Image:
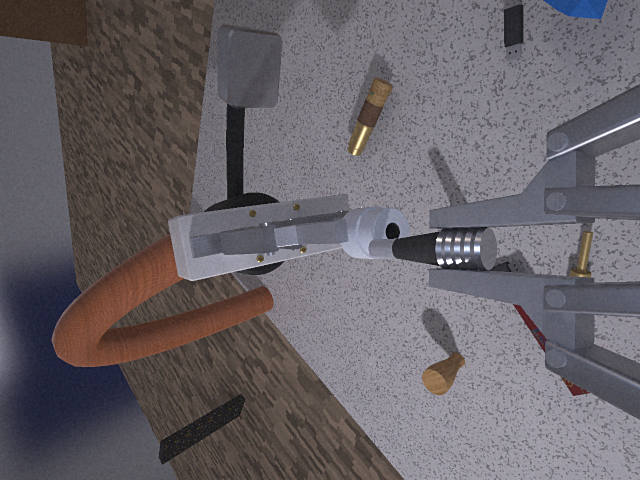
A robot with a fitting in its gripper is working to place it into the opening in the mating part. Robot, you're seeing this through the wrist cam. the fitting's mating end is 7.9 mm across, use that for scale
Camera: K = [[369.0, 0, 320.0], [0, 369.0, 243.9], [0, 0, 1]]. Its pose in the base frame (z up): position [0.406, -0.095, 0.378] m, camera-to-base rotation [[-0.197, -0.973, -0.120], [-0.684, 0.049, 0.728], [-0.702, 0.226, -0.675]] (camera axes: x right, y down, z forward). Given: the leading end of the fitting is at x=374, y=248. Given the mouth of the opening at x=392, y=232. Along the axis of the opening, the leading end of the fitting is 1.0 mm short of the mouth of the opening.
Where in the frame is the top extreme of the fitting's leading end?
x=374, y=239

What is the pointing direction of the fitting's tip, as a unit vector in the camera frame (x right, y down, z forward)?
[-0.69, 0.01, 0.72]

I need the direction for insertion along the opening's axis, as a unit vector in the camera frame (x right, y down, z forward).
[-0.52, 0.00, 0.85]

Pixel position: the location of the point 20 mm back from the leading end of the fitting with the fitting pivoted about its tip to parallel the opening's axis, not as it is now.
x=408, y=249

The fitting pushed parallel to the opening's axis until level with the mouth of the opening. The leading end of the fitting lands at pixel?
x=372, y=248

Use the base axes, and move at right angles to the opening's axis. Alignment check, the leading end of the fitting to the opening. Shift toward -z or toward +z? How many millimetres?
12.3 mm -z

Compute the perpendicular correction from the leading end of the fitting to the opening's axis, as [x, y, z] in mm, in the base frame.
[4.4, -2.7, -12.3]

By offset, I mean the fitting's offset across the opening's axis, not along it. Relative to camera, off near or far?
Near

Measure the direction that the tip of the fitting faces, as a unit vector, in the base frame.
[0.04, 1.00, 0.00]

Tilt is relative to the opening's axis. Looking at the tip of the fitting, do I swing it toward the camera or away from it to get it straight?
Away

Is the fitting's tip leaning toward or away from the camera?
It's leaning toward the camera.

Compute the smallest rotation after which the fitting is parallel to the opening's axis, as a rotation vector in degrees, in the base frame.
[-12, 1, 2]
